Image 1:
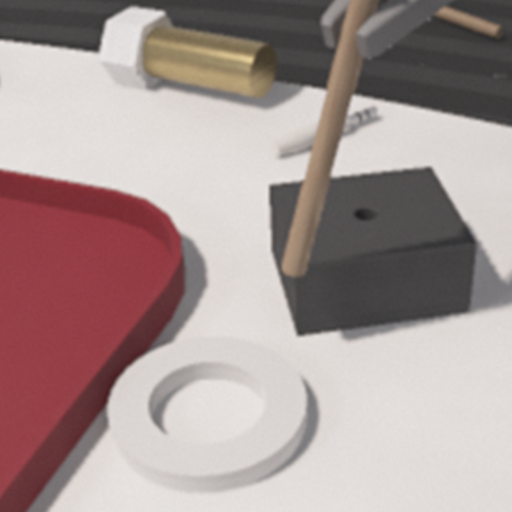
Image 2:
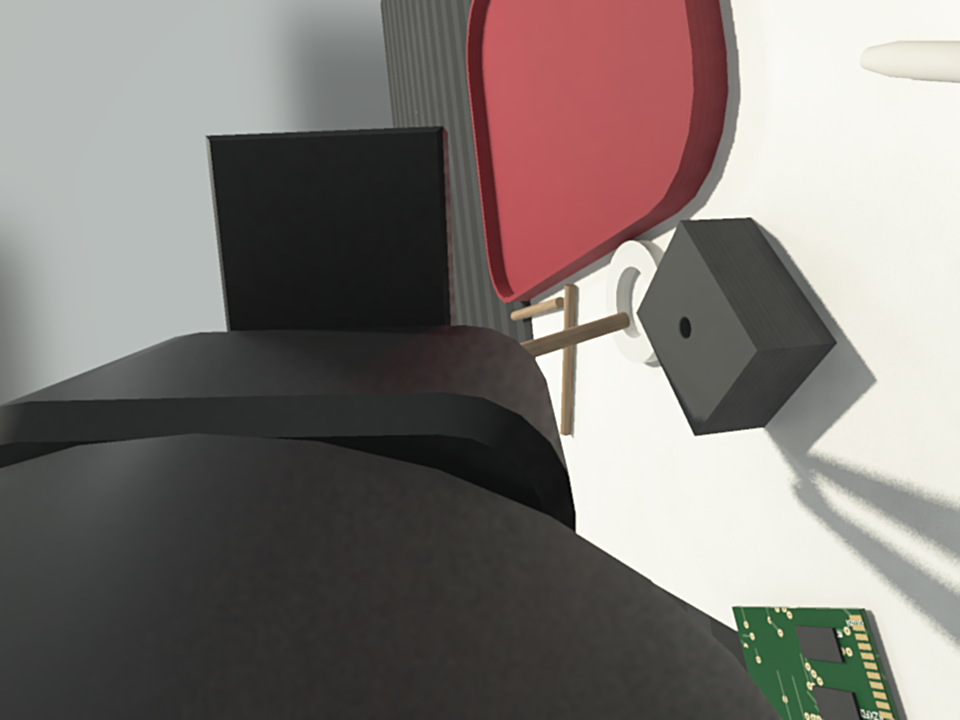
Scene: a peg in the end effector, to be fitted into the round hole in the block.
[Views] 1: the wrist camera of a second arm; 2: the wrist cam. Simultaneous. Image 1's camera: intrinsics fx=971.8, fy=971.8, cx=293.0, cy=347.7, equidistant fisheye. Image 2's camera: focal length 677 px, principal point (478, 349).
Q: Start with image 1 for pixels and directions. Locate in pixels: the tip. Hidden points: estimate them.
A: (293, 269)

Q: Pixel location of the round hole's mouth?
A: (365, 213)

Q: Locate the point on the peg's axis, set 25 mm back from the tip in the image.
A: (318, 173)

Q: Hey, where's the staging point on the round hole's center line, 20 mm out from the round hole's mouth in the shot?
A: (367, 142)

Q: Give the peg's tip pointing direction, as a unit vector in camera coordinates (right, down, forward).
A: [-0.21, 0.75, 0.62]

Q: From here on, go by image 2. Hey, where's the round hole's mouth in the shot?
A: (684, 328)

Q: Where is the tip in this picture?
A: (624, 319)

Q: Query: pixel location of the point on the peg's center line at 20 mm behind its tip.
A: (569, 337)

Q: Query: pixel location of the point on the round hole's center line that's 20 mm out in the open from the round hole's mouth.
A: (615, 334)

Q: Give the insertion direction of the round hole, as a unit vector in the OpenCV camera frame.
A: [0.97, -0.08, 0.24]

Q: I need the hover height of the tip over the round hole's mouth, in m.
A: 0.0019 m

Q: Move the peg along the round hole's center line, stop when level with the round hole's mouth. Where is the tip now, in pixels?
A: (630, 319)

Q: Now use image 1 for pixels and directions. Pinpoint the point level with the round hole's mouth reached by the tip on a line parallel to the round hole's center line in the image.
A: (293, 276)

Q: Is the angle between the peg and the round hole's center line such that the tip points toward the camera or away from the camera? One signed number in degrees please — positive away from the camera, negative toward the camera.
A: -1.9

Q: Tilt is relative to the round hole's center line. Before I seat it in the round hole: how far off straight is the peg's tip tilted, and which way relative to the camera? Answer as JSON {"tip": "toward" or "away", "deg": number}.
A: {"tip": "toward", "deg": 1.9}

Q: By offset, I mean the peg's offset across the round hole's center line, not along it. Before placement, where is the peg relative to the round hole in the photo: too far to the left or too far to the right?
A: It's too far to the left.

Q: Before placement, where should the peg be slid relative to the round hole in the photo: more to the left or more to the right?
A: It should be slid more to the right.

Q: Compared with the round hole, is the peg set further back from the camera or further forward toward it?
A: Further forward

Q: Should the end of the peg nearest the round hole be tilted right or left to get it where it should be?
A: right

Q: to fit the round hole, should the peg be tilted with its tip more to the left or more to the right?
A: right
